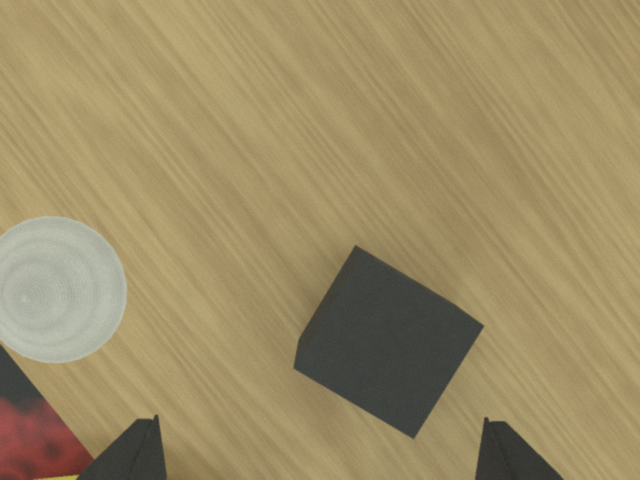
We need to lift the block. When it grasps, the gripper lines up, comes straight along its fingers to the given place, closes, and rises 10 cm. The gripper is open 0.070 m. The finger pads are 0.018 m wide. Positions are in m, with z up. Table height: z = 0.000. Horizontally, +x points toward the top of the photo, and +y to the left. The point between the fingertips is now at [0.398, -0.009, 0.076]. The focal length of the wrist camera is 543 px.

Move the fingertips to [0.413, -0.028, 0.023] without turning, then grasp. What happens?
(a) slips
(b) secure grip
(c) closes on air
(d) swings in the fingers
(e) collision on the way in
b

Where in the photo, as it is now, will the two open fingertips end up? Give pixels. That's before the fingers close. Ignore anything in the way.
[268, 327] and [490, 328]

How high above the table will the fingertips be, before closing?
0.023 m

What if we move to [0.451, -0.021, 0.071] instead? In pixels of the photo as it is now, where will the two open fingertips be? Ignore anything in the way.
[217, 208] and [529, 210]
